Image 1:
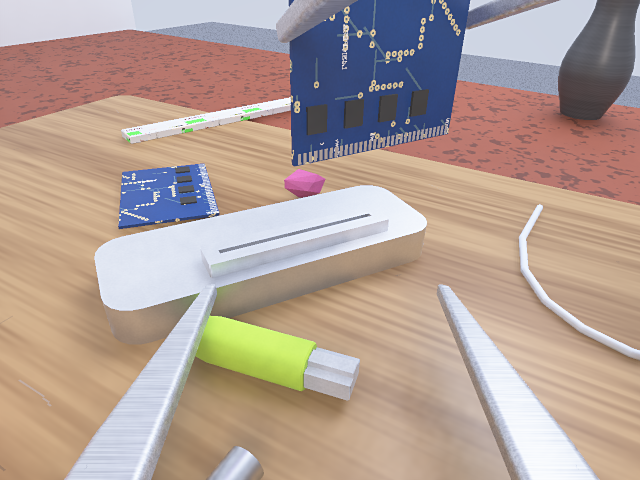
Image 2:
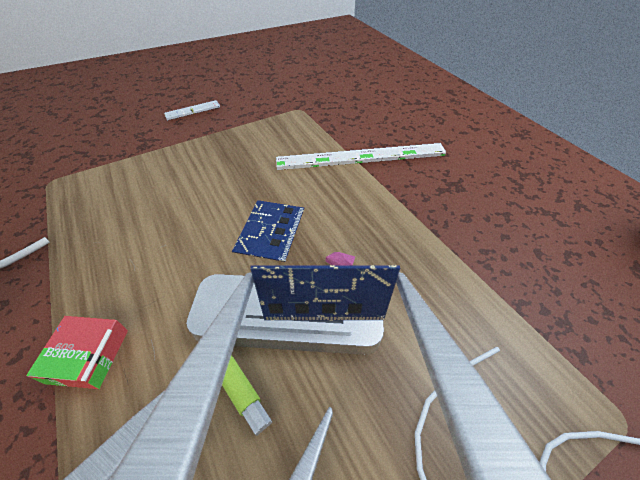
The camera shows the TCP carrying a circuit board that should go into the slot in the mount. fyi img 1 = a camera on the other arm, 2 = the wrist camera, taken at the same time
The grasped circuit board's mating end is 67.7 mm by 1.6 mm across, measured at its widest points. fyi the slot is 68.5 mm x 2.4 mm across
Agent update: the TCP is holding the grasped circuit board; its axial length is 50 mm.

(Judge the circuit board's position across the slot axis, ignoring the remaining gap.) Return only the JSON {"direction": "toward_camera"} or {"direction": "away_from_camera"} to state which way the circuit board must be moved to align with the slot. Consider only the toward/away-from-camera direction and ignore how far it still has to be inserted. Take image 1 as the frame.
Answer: {"direction": "away_from_camera"}

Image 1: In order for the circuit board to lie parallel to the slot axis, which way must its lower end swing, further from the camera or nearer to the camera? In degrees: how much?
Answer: 1° further

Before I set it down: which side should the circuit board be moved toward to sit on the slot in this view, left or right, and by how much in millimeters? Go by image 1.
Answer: Left, 27.8 millimeters

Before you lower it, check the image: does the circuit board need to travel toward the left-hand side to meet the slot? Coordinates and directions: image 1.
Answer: Yes

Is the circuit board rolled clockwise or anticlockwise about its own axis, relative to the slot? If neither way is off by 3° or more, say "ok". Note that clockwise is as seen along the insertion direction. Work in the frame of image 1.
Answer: Anticlockwise

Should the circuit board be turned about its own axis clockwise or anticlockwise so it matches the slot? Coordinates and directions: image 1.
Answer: Clockwise
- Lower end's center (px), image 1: (377, 148)
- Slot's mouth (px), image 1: (300, 231)
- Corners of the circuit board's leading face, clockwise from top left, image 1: (295, 164), (442, 133), (445, 134), (297, 166)
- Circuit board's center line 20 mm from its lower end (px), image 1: (381, 90)
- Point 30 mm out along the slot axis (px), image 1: (300, 164)
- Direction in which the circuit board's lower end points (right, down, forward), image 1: [-0.01, 0.85, 0.52]
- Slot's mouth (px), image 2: (294, 319)
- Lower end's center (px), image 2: (324, 319)
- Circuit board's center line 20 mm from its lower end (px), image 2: (324, 300)
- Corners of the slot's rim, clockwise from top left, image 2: (246, 314), (342, 320), (342, 323), (246, 317)
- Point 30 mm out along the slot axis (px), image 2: (291, 297)
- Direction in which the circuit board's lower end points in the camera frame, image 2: [0.00, 0.66, 0.75]
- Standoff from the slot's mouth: 39.2 mm
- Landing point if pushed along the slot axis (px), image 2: (323, 346)
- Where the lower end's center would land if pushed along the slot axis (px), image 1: (368, 240)
